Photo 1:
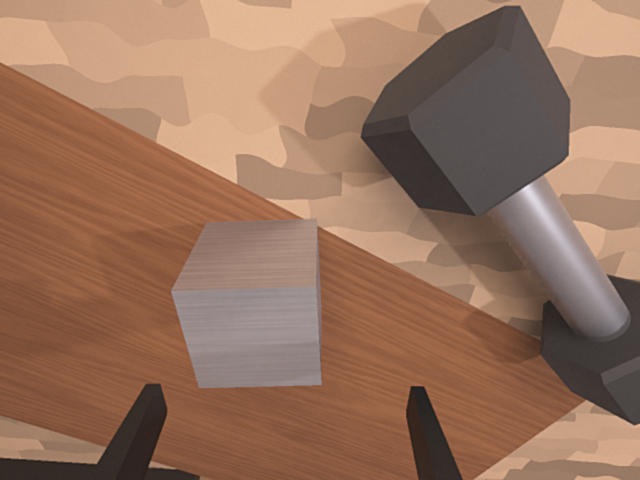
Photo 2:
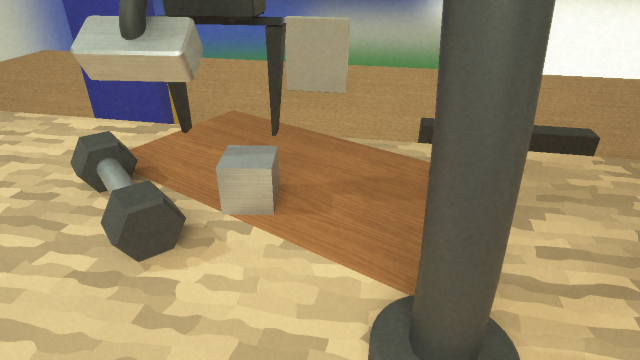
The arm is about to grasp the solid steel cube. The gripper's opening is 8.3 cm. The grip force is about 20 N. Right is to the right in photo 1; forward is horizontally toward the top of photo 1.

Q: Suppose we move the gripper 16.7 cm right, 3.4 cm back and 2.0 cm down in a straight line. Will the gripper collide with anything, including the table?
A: No.
